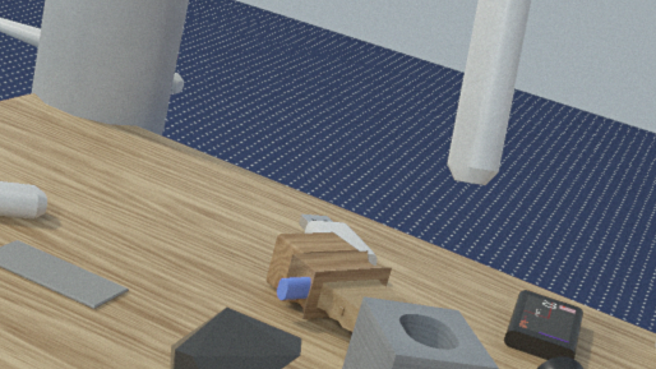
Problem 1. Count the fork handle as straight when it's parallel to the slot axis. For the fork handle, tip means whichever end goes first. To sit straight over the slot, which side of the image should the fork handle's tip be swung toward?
Left
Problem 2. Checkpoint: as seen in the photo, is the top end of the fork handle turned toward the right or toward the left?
left
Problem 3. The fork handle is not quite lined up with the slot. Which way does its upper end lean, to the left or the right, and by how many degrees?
To the left, 7°
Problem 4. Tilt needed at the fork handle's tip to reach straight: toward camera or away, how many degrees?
Away, 16°
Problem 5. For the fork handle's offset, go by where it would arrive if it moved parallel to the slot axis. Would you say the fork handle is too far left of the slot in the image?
Yes
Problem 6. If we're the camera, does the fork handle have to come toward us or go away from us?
toward us
